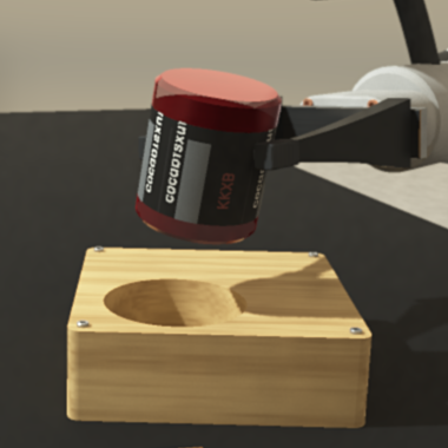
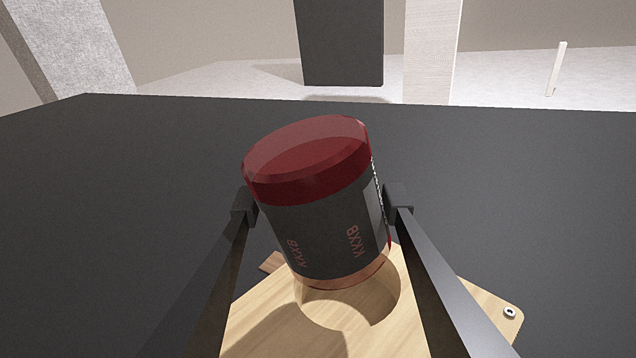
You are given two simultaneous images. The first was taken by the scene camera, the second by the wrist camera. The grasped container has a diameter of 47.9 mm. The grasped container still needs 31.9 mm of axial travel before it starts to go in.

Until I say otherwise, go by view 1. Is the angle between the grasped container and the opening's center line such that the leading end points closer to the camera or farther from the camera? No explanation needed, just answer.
Farther
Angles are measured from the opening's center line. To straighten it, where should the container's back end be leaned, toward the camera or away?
It should be leaned away from the camera.
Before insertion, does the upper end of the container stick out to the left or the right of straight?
right
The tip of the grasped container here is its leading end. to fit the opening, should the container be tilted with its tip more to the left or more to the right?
right
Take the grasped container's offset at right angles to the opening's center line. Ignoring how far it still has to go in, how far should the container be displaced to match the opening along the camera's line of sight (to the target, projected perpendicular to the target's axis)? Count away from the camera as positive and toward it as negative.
-5 mm
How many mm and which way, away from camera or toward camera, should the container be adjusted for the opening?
5 mm toward the camera.
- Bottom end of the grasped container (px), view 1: (194,221)
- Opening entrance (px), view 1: (175,301)
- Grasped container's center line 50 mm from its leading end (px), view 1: (216,99)
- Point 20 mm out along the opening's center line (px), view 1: (176,252)
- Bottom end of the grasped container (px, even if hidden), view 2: (339,248)
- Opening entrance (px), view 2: (345,280)
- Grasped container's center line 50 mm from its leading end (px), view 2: (305,154)
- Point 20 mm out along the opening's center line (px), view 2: (343,253)
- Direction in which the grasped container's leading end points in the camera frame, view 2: [0.29, 0.82, 0.50]
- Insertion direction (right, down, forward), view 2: [0.11, 0.85, 0.52]
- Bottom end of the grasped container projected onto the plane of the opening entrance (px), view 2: (343,293)
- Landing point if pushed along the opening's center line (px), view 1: (192,297)
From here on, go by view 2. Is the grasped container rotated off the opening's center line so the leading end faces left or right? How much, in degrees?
Right, 10.4°
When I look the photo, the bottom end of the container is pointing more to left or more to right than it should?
right
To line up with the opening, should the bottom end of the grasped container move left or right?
Right
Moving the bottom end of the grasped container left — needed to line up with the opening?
No
